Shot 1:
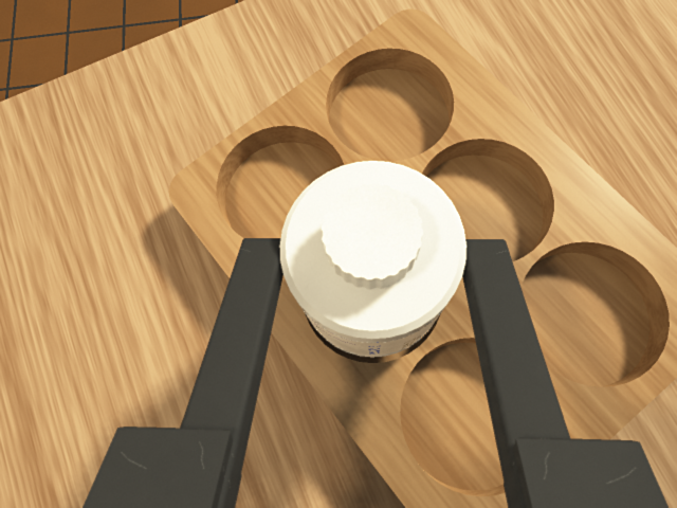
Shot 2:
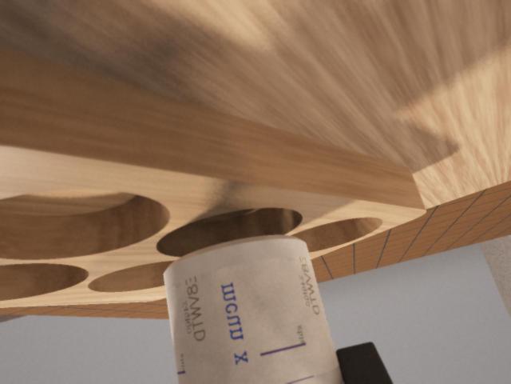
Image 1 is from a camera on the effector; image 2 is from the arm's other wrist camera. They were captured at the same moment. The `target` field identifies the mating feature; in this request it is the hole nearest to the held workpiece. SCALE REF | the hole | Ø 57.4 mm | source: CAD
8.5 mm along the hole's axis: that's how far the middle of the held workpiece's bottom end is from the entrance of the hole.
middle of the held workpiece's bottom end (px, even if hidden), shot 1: x=372, y=286
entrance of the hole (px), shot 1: x=372, y=291
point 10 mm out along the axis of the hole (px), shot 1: x=372, y=285
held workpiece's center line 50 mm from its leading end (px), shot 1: x=372, y=249
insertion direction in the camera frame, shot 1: [0.06, 0.28, 0.96]
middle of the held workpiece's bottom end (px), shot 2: x=235, y=256
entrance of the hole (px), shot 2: x=230, y=235
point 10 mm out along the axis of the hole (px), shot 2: x=236, y=260
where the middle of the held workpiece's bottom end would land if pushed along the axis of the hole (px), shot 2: x=230, y=235
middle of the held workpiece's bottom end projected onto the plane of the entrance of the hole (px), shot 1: x=372, y=291
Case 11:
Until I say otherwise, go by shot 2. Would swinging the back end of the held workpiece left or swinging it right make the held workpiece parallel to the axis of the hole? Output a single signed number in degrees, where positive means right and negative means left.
0
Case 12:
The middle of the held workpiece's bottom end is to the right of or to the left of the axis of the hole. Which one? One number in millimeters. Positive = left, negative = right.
0
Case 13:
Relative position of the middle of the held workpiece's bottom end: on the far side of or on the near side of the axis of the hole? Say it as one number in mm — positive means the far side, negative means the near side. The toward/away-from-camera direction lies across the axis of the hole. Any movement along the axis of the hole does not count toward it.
0
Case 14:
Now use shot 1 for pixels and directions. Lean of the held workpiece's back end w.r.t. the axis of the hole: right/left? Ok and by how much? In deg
0°
